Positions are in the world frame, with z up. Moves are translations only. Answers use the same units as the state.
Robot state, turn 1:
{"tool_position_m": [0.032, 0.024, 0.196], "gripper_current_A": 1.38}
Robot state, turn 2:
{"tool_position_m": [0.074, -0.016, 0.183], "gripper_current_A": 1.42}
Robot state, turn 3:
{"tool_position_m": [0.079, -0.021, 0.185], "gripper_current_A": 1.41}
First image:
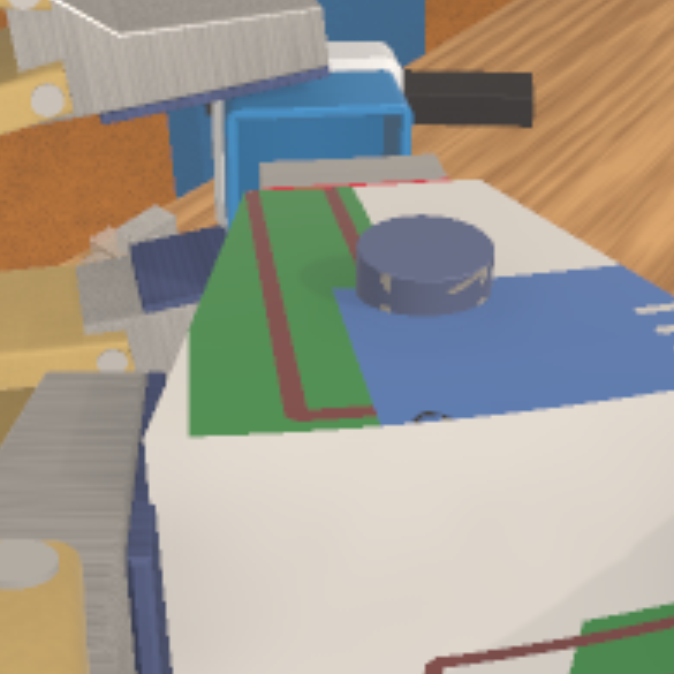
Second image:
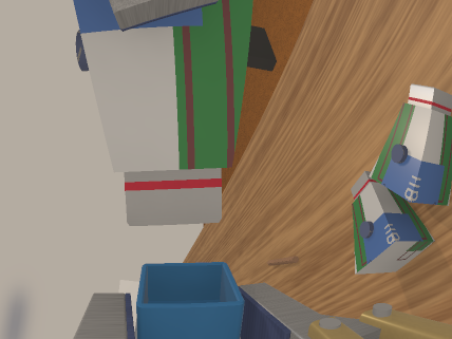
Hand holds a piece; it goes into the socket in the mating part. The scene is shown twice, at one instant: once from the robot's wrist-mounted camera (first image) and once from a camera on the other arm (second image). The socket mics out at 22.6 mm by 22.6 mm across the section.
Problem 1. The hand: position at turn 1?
[0.032, 0.024, 0.196]
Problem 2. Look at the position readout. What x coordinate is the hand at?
0.079 m
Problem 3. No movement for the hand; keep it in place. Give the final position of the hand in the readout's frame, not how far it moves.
[0.079, -0.021, 0.185]
